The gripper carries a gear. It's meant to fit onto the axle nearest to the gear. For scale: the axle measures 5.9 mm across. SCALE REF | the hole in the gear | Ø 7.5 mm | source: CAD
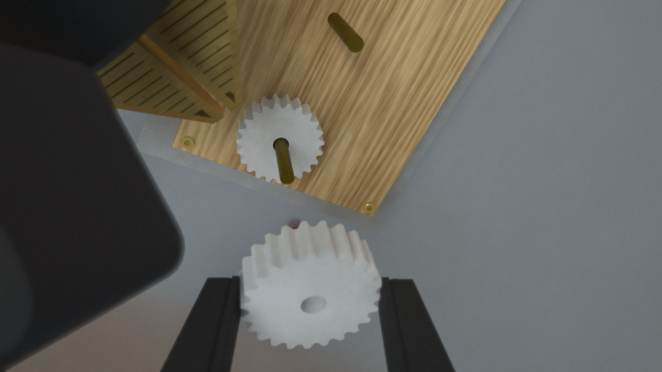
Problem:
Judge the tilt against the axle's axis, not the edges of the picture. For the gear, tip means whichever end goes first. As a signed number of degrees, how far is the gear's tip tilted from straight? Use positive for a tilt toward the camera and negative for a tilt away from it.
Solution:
+6.8°

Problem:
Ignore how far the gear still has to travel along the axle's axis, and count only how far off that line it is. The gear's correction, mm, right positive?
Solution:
-1 mm

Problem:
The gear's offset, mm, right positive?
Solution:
1 mm
